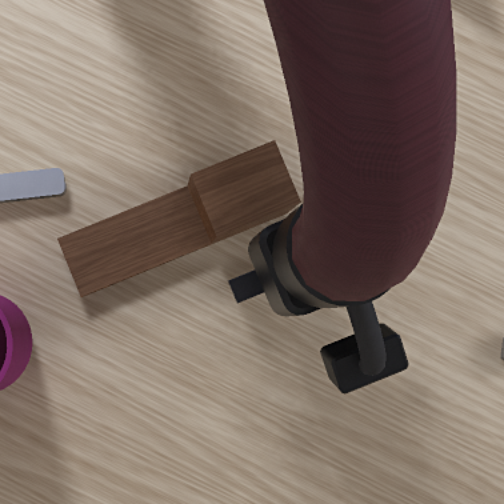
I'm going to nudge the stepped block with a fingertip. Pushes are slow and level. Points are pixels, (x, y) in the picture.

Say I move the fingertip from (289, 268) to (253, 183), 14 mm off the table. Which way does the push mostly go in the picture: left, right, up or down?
up

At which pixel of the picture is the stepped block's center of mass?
(212, 207)

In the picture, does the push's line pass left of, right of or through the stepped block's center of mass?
Right of it

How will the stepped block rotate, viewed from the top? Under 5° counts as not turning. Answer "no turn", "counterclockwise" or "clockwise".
counterclockwise
